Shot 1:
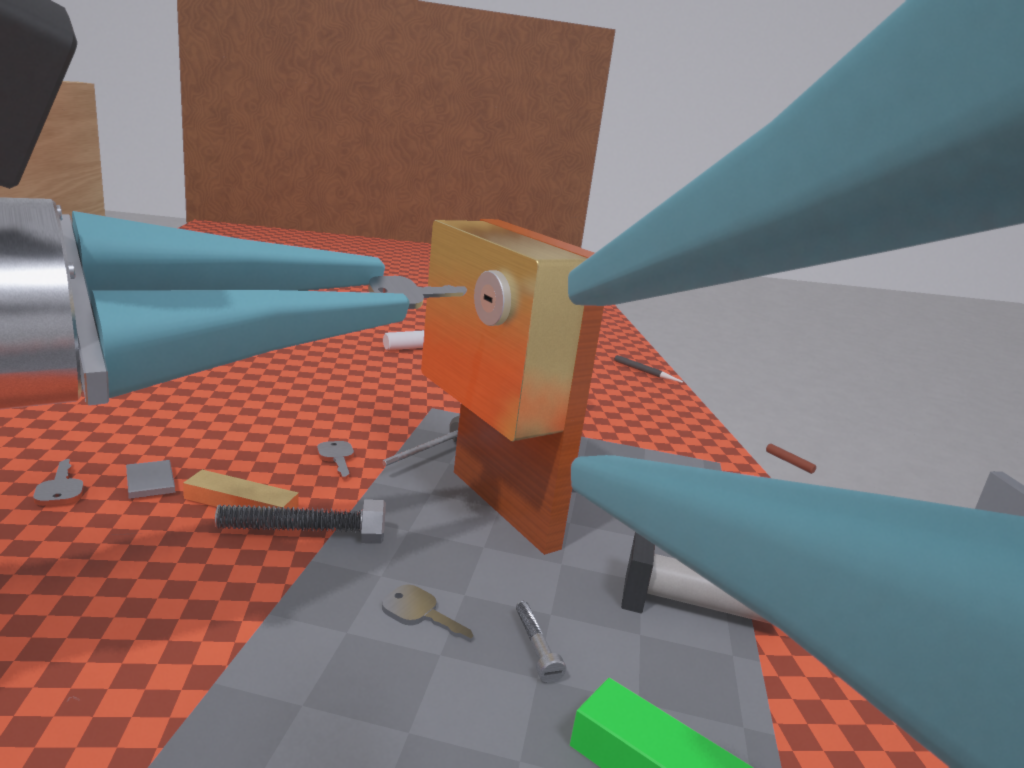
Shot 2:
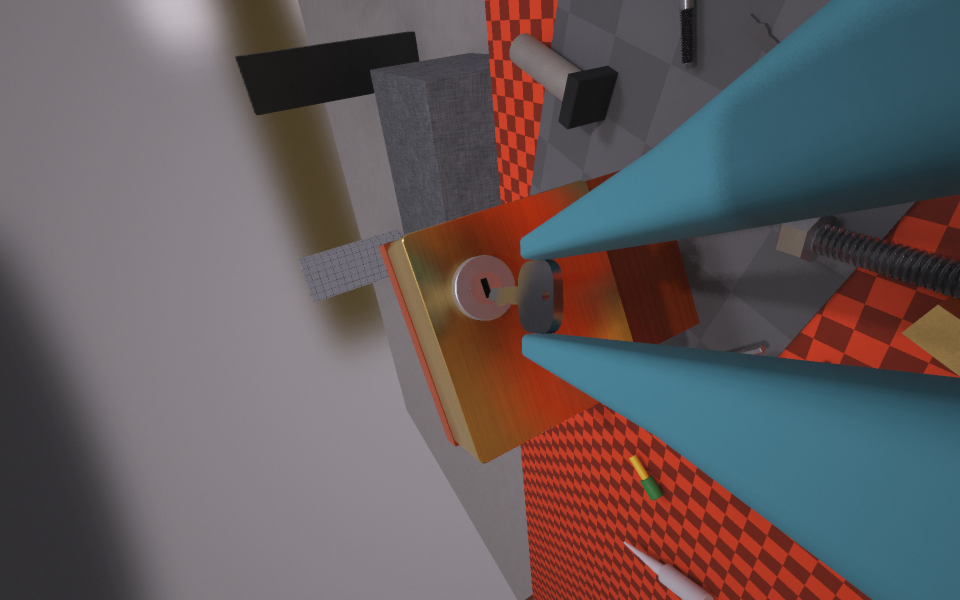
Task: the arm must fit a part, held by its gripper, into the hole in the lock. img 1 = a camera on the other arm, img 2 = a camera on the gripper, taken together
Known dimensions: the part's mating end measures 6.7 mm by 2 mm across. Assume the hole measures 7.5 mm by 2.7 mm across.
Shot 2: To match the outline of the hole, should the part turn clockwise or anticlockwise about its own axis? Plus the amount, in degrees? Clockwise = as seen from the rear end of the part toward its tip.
anticlockwise, 19 deg
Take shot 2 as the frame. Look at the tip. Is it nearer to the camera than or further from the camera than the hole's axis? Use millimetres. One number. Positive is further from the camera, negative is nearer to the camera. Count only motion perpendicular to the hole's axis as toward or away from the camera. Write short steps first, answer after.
Shot 2: tip at [491, 297], hole at [486, 287]
Shot 1: tip at [465, 289], hole at [488, 298]
Let g be the gap along the axis, d the offset away from shot 2's camera, and s the offset downward in shot 2
s ≈ 3.8 mm
In shot 2 it looks 1.6 mm out along the axis: 0.39 g + 0.92 d - 0.03 s = 1.6
In shot 1 it looks 9.9 mm out along the axis: 0.84 g + 0.3 d + 0.45 s = 9.9
Solving: g = 10.7 mm, d = -2.7 mm
Final answer: -2.7
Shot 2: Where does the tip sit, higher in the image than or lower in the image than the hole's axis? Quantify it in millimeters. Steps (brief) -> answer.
Tip at [491, 297], hole at [486, 287]
Gap along the axis ≈ 10.7 mm
Pushed straight in, it lands at [480, 298]
Its miss has a component of 10.0 px toward the bottom of the picture
Scale that way ≈ 2.65 px/mm
Offset = 10.0 / 2.65 = 3.8 mm
Final answer: lower, 3.8 mm
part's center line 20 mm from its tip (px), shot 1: [425, 291]
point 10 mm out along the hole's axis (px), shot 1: [469, 299]
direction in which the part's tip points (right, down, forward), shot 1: [0.82, -0.11, 0.55]
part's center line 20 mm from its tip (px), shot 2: [517, 297]
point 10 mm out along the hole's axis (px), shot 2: [497, 286]
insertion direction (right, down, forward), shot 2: [-0.38, 0.01, 0.93]
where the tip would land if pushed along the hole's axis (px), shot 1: [485, 288]
